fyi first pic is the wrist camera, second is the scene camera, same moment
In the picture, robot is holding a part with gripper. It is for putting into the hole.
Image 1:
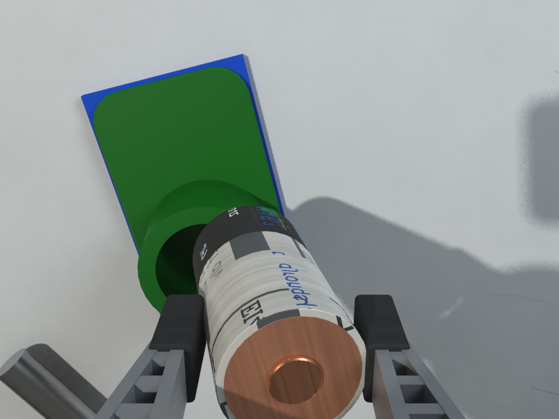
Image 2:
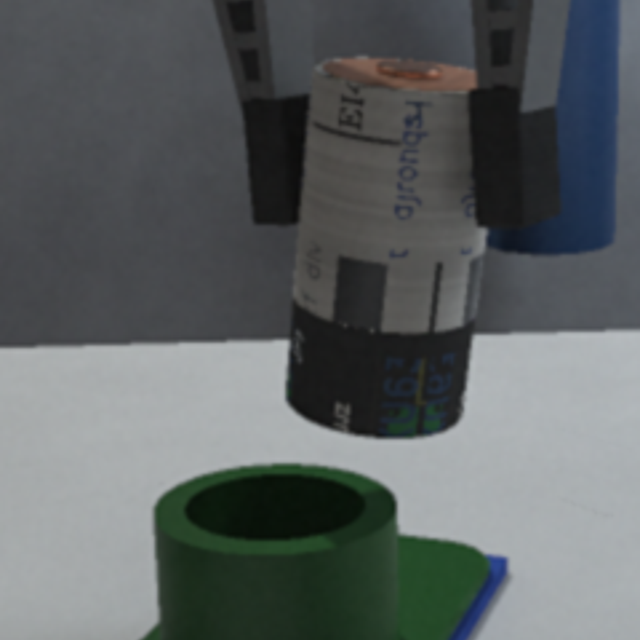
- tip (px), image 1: (247, 256)
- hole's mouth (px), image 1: (206, 270)
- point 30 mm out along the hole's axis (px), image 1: (202, 316)
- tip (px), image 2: (373, 404)
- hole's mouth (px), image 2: (275, 505)
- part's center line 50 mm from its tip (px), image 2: (401, 137)
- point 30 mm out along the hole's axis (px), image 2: (269, 349)
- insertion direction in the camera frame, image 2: [0.03, 0.97, 0.25]
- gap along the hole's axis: 18.2 mm
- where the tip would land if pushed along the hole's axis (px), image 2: (375, 497)
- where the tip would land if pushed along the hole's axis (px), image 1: (246, 232)
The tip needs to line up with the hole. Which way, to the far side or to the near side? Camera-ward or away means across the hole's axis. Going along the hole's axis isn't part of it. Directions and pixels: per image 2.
near side
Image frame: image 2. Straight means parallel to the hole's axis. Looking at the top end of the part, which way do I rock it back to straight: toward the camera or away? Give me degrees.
Away from the camera, 5°
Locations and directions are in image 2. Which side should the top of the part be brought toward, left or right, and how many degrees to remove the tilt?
Left, 6°
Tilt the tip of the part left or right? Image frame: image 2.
Right
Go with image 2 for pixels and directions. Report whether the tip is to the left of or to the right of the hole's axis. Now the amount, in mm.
right, 18.7 mm
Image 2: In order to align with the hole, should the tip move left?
yes
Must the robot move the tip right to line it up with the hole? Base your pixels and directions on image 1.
no
